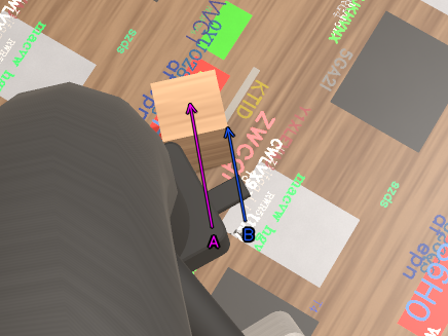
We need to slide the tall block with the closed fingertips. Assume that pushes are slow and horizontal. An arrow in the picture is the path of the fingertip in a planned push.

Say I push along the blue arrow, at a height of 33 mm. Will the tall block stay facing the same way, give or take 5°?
No.
